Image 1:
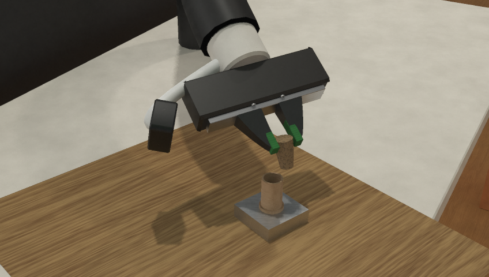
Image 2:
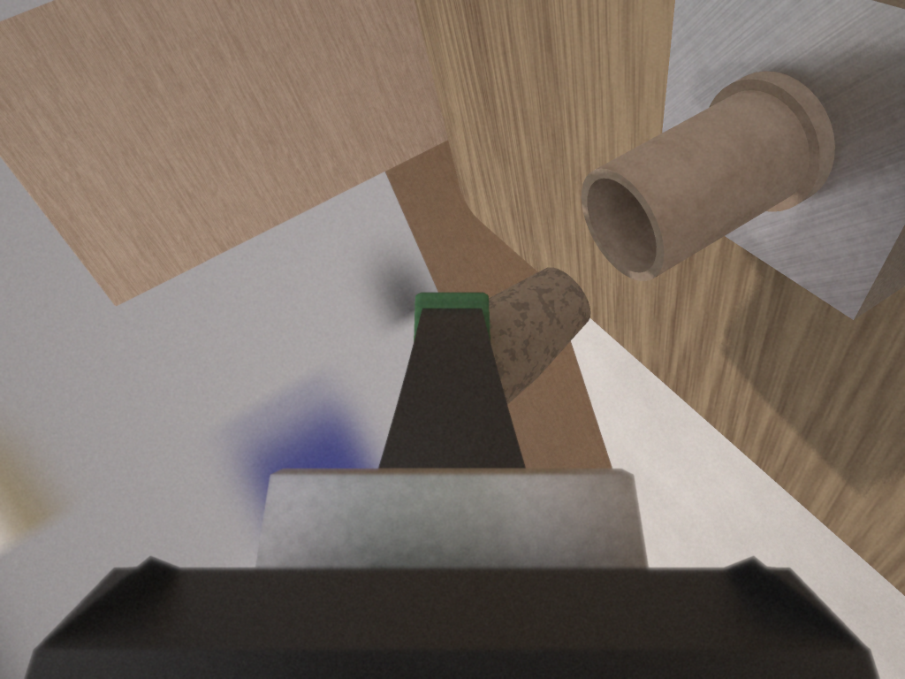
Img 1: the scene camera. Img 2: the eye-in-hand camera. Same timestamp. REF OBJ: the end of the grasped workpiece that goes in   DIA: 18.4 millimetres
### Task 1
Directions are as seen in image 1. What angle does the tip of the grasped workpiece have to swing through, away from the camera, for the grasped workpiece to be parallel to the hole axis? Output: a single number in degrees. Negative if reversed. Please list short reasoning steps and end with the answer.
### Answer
Tip at (286, 166)
30 mm back along its center line: (283, 140)
If it were straight, that would be at (288, 141)
The difference has a component of 1.4 px away from the camera
At about 0.49 px/mm, that's 1.4 / 0.49 = 2.9 mm
Its tail end leans asin(2.9 / 30) = 6° that way, so its tip points toward the camera
Final answer: 6
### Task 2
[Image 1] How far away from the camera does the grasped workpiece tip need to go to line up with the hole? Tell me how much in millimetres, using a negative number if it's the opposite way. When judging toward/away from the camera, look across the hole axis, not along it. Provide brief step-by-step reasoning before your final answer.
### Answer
Image 1: tip at (286, 166), hole at (272, 178)
Image 2: tip at (564, 296), hole at (619, 226)
Let g be the gap along the axis, d the offset away from image 1's camera, and s the offset to the right in image 1
s ≈ 14.1 mm
In image 1 it looks 12.5 mm out along the axis: 0.84 g + 0.55 d - 0.01 s = 12.5
In image 2 it looks 6.8 mm across the axis (down is positive): 1.0 d - 0.05 s = 6.8
Solving: g = 10.1 mm, d = 7.5 mm
Final answer: -7.5
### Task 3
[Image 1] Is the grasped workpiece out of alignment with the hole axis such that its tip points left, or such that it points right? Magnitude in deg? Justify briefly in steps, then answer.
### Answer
Tip at (286, 166)
30 mm back along its center line: (283, 140)
If it were straight, that would be at (288, 141)
The difference has a component of 4.7 px left
At about 0.98 px/mm, that's 4.7 / 0.98 = 4.8 mm
Its tail end leans asin(4.8 / 30) = 9° that way, so its tip points right
Final answer: Right, 9 deg
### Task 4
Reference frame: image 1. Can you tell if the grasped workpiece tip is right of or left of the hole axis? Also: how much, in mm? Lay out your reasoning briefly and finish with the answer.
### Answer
Tip at (286, 166), hole at (272, 178)
Gap along the axis ≈ 10.1 mm
Pushed straight in, it lands at (286, 174)
Its miss has a component of 13.5 px right
Scale that way ≈ 0.96 px/mm
Offset = 13.5 / 0.96 = 14.1 mm
Final answer: Right, 14.1 mm
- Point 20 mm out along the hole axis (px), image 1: (273, 161)
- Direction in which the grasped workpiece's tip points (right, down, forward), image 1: [0.14, 0.91, 0.39]
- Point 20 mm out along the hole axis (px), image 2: (529, 278)
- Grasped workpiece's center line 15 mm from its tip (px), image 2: (511, 338)
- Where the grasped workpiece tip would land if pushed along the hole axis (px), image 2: (604, 273)
